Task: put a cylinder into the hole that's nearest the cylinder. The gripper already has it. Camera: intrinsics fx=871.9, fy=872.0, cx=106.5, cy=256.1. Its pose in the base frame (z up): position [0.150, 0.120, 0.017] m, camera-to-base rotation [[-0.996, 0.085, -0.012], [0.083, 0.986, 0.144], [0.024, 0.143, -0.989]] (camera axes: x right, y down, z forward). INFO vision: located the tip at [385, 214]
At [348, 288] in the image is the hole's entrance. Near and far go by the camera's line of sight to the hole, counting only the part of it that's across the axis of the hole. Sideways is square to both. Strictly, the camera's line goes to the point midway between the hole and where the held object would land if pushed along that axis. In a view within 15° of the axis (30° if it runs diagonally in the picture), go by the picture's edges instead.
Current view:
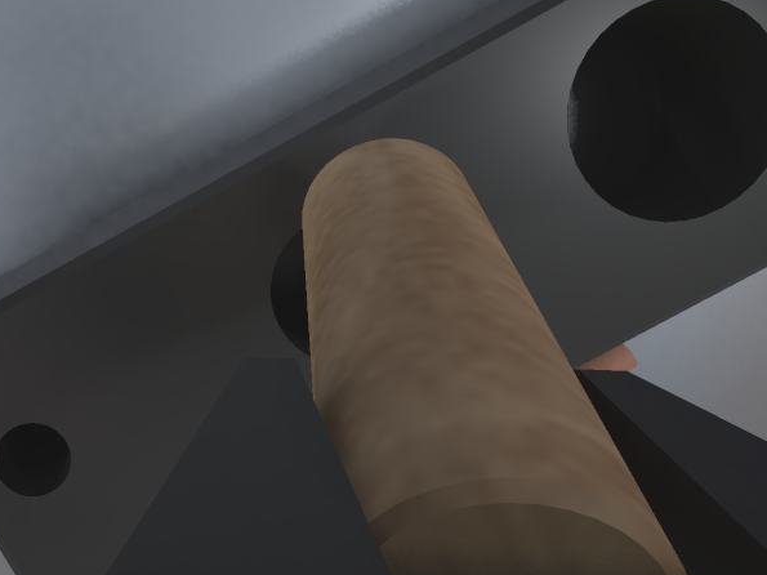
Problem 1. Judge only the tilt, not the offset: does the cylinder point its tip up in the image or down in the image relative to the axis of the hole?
Up
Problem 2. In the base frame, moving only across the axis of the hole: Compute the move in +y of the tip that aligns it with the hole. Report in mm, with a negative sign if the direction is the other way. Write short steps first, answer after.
Move down in the image ≈ 13.8 mm, along [0.47, 0.88, 0.00]
Move away from the camera ≈ 6.1 mm, along [-0.88, 0.47, 0.00]
y: 13.8 × 0.88 + 6.1 × 0.47 = 15.0 mm
Final answer: 15.0
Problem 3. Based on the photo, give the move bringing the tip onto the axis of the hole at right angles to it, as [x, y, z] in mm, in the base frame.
[1.2, 15.0, 0.0]
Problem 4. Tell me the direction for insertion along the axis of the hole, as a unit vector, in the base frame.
[0.00, 0.00, -1.00]
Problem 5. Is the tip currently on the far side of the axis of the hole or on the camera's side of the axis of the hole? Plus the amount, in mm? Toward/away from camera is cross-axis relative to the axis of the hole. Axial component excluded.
6.1 mm to the camera's side
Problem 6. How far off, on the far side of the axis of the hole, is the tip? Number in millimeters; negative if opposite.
-6.1
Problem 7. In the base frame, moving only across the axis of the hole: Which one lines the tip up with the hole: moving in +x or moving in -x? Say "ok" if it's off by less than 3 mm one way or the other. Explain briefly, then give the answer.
Move down in the image ≈ 13.8 mm, along [0.47, 0.88, 0.00]
Move away from the camera ≈ 6.1 mm, along [-0.88, 0.47, 0.00]
x: 13.8 × 0.47 + 6.1 × -0.88 = 1.1 mm
Final answer: ok
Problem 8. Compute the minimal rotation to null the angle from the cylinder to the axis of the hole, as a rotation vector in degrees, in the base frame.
[16, -13, 0]
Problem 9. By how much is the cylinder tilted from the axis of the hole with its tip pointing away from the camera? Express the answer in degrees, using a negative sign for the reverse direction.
4
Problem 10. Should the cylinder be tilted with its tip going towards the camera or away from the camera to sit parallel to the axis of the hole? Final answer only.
Towards
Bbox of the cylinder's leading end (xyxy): [309, 143, 463, 280]
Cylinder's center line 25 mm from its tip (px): [405, 285]
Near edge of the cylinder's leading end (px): [318, 183]
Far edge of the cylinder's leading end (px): [451, 245]
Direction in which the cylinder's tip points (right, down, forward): [0.18, -0.42, 0.89]
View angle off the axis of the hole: 20°
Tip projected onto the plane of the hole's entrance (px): [351, 205]
